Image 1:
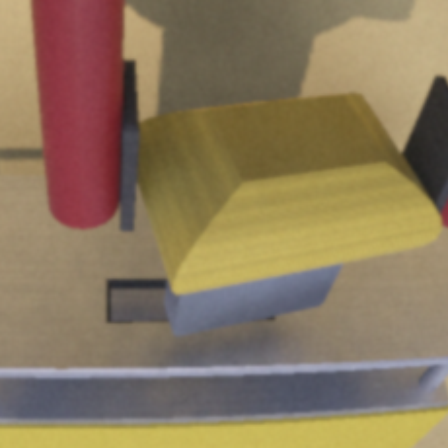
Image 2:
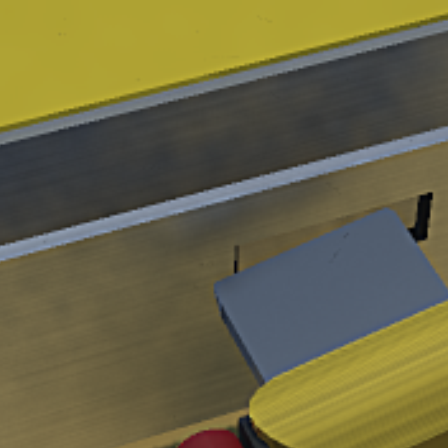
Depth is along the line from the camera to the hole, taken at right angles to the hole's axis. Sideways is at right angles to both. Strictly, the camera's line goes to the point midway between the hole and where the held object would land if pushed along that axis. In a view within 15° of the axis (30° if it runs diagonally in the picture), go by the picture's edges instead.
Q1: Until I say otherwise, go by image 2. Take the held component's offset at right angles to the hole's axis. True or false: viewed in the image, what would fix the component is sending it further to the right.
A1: True
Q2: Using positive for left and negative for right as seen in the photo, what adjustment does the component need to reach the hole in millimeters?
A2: -5.3 mm
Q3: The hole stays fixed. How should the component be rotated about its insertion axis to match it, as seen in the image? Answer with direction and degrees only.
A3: clockwise 12 degrees
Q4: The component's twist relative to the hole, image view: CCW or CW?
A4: CCW
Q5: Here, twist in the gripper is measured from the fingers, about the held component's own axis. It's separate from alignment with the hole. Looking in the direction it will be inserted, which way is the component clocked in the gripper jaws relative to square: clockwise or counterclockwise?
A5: Counterclockwise
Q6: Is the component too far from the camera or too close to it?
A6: Too close to the camera, by 10.3 mm.
